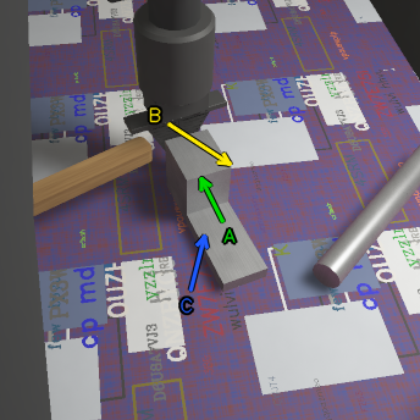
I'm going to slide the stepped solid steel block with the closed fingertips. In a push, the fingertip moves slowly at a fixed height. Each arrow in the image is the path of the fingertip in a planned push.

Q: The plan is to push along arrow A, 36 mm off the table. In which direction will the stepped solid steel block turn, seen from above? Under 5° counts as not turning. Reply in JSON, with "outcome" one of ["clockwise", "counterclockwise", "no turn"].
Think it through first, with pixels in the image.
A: The push goes from (222, 221) to (201, 178).
In the image, it goes mostly up.
The center of mass is at (204, 193). Projected to the push's height, it's at (204, 185).
The push's line passes through the center of mass.
Pushing up, through the center of mass, slides it with almost no turn.
Answer: {"outcome": "no turn"}
